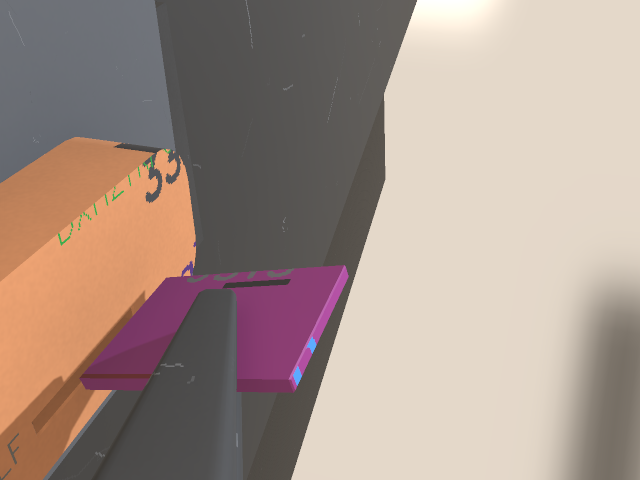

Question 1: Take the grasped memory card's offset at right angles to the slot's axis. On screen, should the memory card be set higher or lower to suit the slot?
lower

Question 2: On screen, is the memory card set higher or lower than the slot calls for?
higher

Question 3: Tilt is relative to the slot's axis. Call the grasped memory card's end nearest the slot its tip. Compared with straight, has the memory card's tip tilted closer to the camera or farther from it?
Farther from the camera.

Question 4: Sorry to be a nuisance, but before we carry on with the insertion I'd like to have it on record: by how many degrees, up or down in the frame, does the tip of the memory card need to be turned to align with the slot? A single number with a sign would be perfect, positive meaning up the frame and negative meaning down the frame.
+10°

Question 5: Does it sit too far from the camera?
Yes.

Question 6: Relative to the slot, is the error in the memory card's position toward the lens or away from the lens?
Away from the lens

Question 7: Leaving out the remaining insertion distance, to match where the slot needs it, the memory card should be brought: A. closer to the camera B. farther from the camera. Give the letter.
A
